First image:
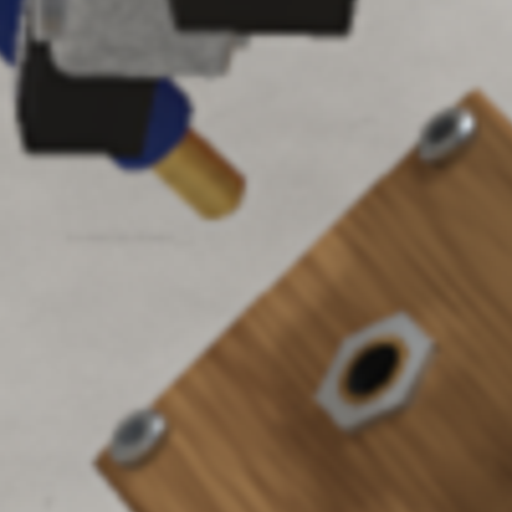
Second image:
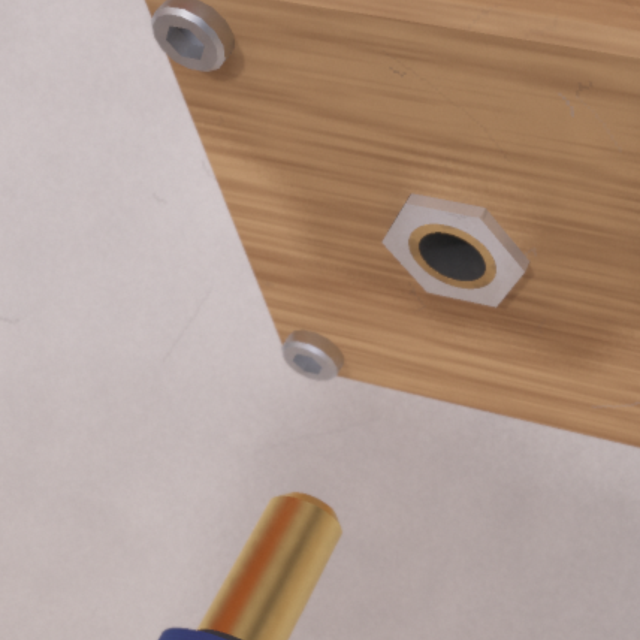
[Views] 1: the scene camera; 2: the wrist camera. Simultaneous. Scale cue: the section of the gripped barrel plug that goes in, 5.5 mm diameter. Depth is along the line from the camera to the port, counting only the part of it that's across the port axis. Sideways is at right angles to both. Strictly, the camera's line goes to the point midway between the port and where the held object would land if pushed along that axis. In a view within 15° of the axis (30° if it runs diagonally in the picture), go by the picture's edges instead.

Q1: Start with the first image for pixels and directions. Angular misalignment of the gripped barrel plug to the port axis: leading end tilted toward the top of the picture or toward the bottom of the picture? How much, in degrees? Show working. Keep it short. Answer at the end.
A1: Leading end at (227, 201)
20 mm back along its center line: (90, 72)
If it were straight, that would be at (92, 69)
The difference has a component of 2.9 px toward the bottom of the picture
At about 11.29 px/mm, that's 2.9 / 11.29 = 0.3 mm
Its rear end leans asin(0.3 / 20) = 1° that way, so its leading end points toward the top of the picture
Answer: 1 deg up

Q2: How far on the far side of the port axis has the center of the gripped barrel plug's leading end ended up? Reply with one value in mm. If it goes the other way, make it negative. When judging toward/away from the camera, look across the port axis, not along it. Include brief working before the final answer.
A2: The first image: leading end at (227, 201), port at (373, 370)
The second image: leading end at (311, 507), port at (452, 256)
Let g be the gap along the axis, d the offset away from the first image's camera, and s the offset downward in the first image
s ≈ -1.8 mm
In the first image it looks 20.0 mm out along the axis: 0.81 g + 0.59 d = 20.0
In the second image it looks -0.3 mm across the axis (right is positive): -0.88 d + 0.47 s = -0.3
Solving: g = 25.1 mm, d = -0.6 mm
Answer: -0.6

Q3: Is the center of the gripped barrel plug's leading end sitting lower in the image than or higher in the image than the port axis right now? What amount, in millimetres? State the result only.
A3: 1.8 mm higher
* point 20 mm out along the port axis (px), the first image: (246, 246)
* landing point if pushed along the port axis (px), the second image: (454, 244)
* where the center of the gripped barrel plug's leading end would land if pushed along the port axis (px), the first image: (389, 359)
